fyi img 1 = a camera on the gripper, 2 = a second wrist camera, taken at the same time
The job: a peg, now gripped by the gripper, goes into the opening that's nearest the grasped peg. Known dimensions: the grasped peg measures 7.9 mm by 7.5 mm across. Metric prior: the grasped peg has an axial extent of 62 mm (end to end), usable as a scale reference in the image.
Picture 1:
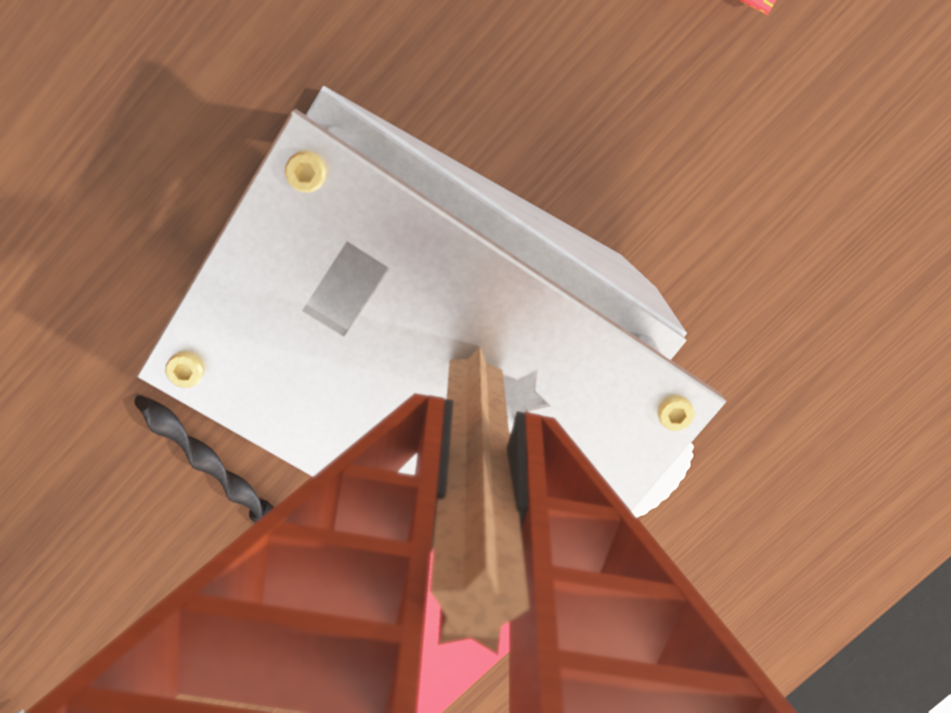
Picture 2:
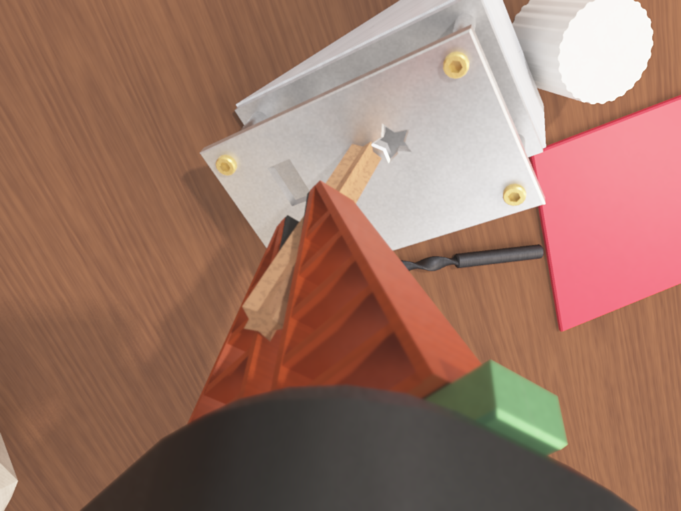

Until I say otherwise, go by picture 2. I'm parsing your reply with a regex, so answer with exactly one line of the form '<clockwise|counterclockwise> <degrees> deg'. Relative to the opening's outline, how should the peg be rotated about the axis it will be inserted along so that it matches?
clockwise 23 deg

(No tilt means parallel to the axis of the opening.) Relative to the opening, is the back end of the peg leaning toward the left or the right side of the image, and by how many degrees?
Toward the left side, 5 degrees

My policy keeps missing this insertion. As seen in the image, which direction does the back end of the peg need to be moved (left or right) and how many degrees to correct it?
Right, 5 degrees

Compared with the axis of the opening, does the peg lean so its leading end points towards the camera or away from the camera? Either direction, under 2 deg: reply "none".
none

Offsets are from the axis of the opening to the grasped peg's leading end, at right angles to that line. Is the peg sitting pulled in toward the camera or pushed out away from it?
Pushed out away from the camera, 5 mm.

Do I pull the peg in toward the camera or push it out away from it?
Pull it in toward the camera, 5 mm.
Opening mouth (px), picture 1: [516, 397]
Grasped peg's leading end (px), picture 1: [474, 372]
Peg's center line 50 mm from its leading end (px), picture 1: [475, 537]
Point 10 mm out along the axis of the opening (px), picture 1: [520, 426]
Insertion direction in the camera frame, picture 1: [-0.01, -0.37, 0.93]
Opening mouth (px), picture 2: [392, 143]
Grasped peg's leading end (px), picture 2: [365, 155]
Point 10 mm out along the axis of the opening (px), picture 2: [385, 163]
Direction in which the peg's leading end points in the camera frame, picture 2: [0.30, -0.56, 0.77]
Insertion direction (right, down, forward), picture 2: [0.22, -0.60, 0.77]
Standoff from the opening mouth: 1 mm
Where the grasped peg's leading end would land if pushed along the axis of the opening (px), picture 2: [365, 154]
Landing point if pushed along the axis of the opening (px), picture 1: [474, 371]

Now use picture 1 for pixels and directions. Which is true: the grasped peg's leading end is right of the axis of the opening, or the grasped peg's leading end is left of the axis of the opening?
Left

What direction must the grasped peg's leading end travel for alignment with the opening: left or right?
Right
